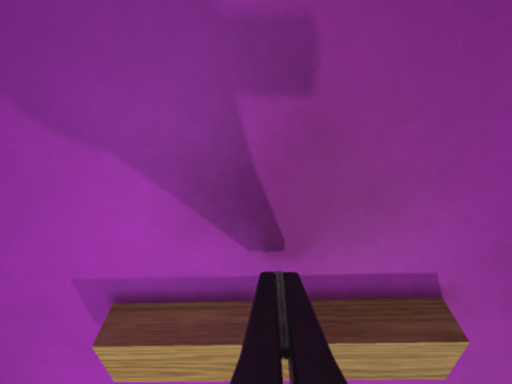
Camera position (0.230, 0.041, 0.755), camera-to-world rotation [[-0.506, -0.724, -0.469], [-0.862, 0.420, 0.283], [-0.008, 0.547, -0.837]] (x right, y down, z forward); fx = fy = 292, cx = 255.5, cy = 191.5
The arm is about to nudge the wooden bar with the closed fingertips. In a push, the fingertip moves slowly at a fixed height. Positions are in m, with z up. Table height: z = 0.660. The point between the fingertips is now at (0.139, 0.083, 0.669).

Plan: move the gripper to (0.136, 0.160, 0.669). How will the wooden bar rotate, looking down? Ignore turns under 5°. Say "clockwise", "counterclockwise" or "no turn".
counterclockwise

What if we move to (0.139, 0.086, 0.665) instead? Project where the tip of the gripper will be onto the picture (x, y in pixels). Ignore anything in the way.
(272, 269)
